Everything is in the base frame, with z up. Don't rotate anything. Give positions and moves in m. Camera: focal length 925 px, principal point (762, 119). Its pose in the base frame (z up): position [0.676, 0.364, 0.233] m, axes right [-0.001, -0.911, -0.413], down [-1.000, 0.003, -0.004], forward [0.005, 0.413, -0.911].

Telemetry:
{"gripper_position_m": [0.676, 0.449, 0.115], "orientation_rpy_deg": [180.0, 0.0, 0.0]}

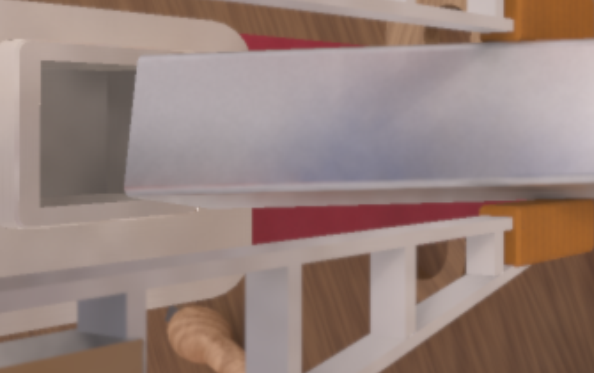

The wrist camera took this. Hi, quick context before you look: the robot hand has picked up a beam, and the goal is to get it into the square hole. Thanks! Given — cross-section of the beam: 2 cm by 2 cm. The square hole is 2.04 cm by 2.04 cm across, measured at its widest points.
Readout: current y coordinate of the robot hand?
0.449 m
